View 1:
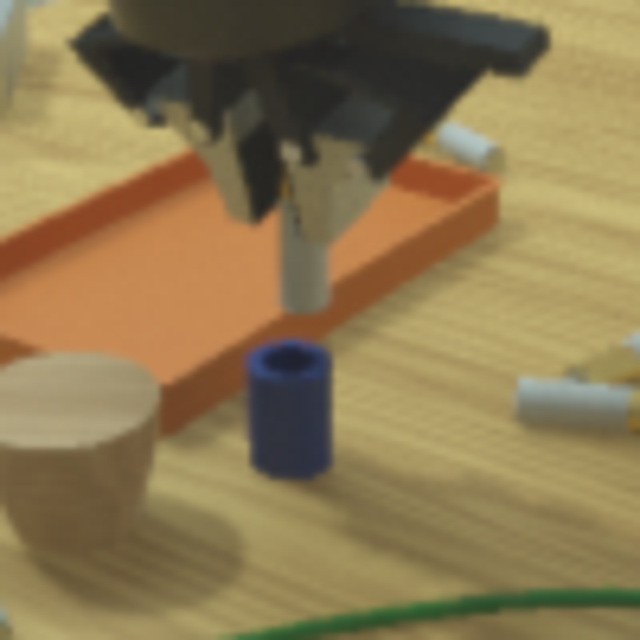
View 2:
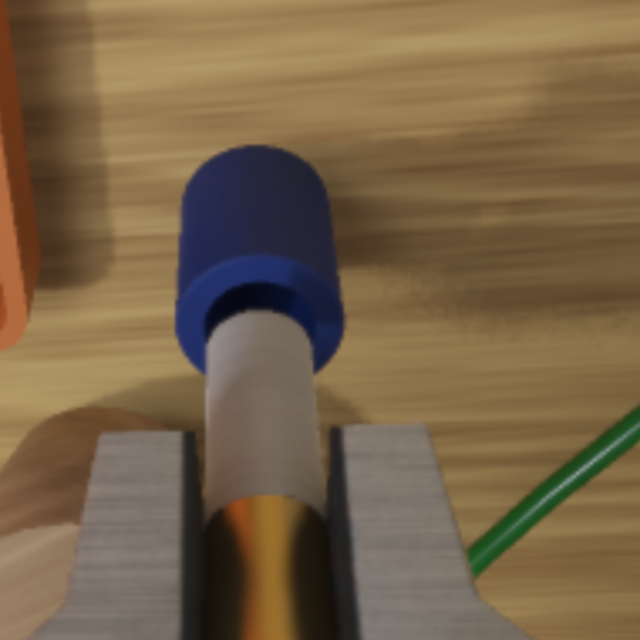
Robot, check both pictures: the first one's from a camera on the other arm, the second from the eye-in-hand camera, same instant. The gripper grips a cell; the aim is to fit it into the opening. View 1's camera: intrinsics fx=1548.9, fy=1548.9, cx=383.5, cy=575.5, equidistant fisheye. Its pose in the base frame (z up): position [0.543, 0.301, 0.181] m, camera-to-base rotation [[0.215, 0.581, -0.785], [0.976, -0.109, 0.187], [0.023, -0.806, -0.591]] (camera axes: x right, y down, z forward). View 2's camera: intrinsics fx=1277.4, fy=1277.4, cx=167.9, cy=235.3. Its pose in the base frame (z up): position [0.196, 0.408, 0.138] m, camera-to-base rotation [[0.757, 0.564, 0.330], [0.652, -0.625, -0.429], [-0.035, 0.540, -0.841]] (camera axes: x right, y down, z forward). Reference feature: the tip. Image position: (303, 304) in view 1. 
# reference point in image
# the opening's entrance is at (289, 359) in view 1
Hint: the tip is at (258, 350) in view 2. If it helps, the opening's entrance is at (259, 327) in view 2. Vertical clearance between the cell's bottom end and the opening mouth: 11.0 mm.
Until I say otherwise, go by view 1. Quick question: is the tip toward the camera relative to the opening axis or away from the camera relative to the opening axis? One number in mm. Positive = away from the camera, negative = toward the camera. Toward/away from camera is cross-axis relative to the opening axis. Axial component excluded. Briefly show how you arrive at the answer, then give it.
View 1: tip at (303, 304), opening at (289, 359)
View 2: tip at (258, 350), opening at (259, 327)
Let g be the gap along the axis, d the offset away from view 1's camera, and s the offset to the right in view 1
s ≈ 2.9 mm
In view 1 it looks 11.7 mm out along the axis: 0.88 g + 0.47 d = 11.7
In view 2 it looks 2.3 mm out along the axis: 0.6 g - 0.65 d - 0.47 s = 2.3
Solving: g = 10.9 mm, d = 4.4 mm
So: +4.4
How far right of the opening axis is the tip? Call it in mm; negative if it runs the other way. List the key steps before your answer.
Tip at (303, 304), opening at (289, 359)
Gap along the axis ≈ 11.0 mm
Pushed straight in, it lands at (303, 349)
Its miss has a component of 13.7 px right
Scale that way ≈ 4.68 px/mm
Offset = 13.7 / 4.68 = 2.9 mm
So: +2.9
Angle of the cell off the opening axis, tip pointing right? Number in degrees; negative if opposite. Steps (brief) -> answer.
Tip at (303, 304)
10 mm back along its center line: (303, 261)
If it were straight, that would be at (303, 261)
The difference has a component of 0.0 px left
At about 4.8 px/mm, that's 0.0 / 4.8 = 0.0 mm
Its rear end leans asin(0.0 / 10) = 0° that way
So: 0
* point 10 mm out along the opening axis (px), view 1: (289, 317)
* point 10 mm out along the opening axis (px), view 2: (262, 385)
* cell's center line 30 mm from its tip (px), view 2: (268, 578)
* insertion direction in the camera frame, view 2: [0.04, -0.54, 0.84]
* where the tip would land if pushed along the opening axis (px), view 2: (256, 288)
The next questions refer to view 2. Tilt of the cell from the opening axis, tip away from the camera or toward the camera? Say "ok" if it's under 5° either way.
ok
